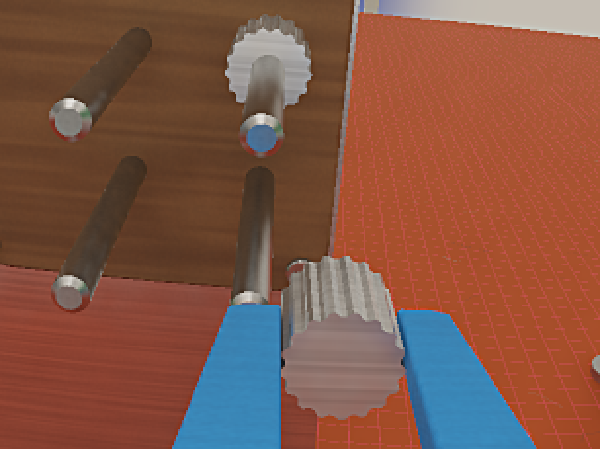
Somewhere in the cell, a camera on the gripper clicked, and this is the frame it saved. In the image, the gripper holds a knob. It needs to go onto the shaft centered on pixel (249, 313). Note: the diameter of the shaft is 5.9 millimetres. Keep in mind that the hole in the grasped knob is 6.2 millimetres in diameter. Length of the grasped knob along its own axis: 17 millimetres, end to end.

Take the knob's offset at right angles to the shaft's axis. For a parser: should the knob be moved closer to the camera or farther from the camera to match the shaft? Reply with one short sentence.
It should be moved farther from the camera.
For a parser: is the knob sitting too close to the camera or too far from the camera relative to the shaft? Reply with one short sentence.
It is too close to the camera.
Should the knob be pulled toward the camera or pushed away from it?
pushed
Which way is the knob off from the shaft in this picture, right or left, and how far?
Right, 12 mm
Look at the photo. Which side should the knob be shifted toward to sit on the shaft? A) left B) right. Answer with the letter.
A
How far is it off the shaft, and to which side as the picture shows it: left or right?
12 mm to the right
